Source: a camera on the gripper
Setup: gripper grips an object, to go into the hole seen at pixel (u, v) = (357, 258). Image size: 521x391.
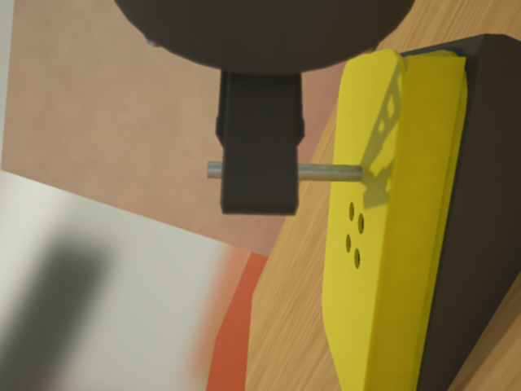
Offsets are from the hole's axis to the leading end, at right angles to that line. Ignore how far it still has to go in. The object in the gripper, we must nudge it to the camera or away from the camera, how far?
Away from the camera, 3.6 mm.
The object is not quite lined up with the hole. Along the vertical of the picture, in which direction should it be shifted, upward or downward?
Downward
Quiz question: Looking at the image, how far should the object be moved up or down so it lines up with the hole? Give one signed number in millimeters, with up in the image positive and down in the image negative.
-35.5 mm
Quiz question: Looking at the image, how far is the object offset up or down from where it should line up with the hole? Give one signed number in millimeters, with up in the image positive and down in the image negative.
+35.5 mm
